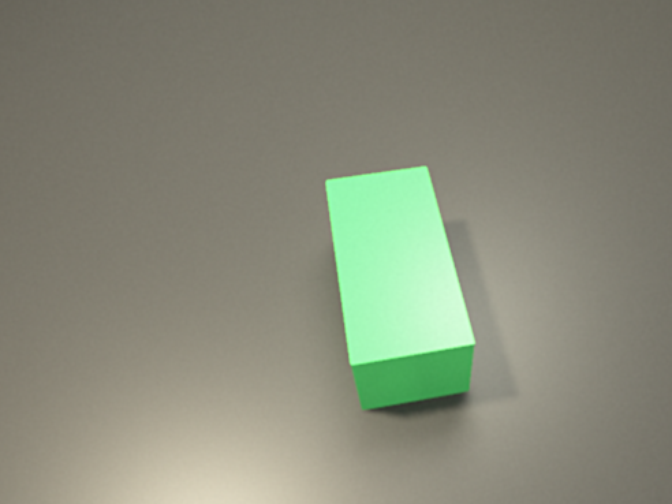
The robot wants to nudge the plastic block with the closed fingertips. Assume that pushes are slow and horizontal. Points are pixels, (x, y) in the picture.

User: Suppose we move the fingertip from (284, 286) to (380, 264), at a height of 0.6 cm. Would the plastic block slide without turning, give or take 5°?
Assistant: No.
